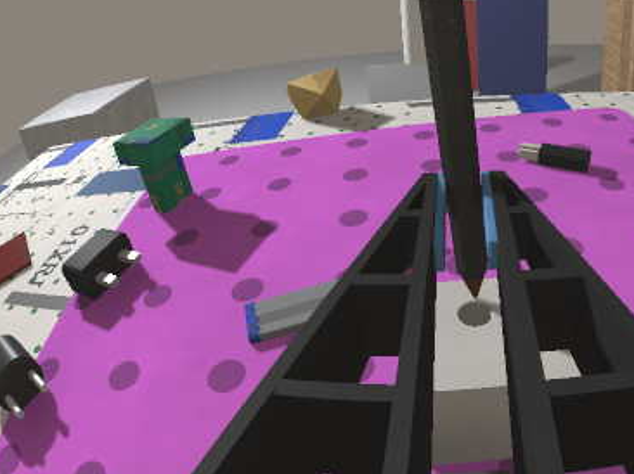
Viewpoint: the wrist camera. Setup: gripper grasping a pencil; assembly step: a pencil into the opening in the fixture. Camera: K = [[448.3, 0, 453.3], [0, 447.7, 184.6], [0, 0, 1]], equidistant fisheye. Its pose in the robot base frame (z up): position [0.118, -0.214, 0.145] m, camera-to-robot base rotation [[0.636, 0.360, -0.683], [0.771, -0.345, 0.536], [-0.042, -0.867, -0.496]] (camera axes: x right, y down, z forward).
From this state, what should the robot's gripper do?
Tilt the pencil's back end 4° to the right and 4° further from the camera, pivoting on its lower end. Move the pencil 6.6 mm nearer to the camera. Then guide it straight in.
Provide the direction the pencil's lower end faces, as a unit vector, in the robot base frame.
[-0.01, 0.09, -1.00]
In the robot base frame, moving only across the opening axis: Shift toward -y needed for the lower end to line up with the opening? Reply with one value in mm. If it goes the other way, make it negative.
4.4
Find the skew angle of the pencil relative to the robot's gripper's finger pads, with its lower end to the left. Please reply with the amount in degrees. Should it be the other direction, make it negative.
-4
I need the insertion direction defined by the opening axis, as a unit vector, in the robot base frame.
[0.00, 0.00, -1.00]
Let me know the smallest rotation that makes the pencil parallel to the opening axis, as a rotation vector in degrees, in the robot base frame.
[-5, 0, 0]
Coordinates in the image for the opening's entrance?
[475, 313]
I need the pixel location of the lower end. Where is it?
[475, 297]
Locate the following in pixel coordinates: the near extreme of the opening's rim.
[475, 325]
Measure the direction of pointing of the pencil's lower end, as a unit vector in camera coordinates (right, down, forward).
[0.11, 0.83, 0.55]
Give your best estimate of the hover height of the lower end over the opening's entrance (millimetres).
0.2
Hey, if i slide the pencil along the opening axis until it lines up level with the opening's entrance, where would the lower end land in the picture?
[475, 298]
